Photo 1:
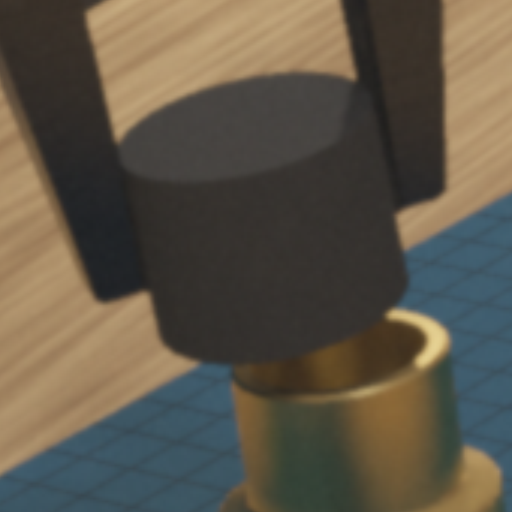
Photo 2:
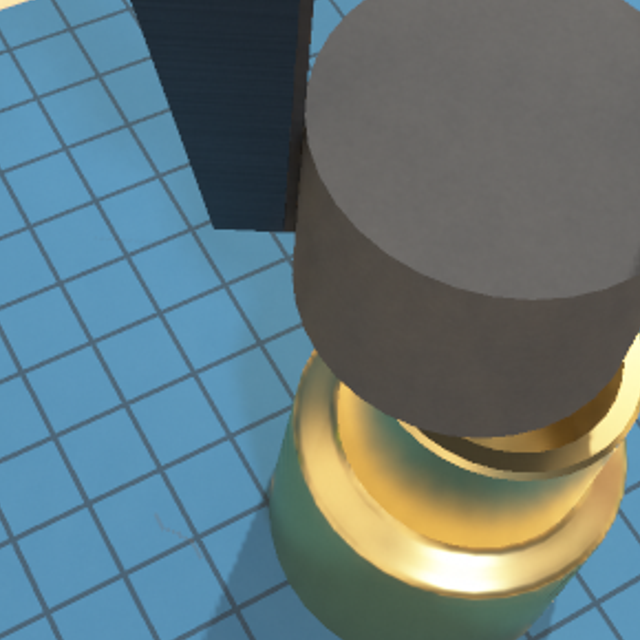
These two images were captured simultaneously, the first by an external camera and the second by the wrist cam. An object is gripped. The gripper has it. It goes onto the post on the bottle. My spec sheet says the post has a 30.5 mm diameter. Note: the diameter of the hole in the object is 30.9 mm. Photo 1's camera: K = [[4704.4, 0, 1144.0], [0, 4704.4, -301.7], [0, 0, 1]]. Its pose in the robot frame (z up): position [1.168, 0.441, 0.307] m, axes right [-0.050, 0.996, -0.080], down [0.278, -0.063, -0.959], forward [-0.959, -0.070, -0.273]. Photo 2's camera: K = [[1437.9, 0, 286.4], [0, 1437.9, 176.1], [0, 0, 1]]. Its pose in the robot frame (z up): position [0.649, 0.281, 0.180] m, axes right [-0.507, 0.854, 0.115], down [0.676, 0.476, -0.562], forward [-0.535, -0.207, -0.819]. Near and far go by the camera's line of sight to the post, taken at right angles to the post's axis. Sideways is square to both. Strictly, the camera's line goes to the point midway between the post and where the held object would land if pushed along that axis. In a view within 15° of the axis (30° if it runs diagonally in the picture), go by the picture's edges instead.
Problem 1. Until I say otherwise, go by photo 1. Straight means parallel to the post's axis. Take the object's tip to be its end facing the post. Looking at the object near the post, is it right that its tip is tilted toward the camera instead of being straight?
No
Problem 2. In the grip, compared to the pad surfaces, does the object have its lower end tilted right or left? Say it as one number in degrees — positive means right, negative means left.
0
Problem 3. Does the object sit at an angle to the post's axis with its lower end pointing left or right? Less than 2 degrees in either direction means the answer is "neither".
right
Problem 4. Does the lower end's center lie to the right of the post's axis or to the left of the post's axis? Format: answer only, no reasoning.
left
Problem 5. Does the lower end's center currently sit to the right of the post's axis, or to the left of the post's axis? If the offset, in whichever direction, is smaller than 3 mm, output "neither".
left
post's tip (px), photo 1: [339, 352]
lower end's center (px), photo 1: [284, 306]
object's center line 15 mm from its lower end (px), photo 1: [263, 209]
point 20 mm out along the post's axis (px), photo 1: [321, 219]
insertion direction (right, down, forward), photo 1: [0.08, 0.96, 0.27]
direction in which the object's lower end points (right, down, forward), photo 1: [0.14, 0.94, 0.32]
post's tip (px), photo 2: [507, 341]
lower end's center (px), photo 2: [465, 277]
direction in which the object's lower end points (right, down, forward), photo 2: [-0.04, 0.55, 0.84]
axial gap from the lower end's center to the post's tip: 7.5 mm
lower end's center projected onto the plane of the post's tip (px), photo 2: [449, 312]
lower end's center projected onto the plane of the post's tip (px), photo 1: [291, 356]
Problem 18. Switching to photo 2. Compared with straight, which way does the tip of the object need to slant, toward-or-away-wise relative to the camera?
Toward the camera
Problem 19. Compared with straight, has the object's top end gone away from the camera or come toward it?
Toward
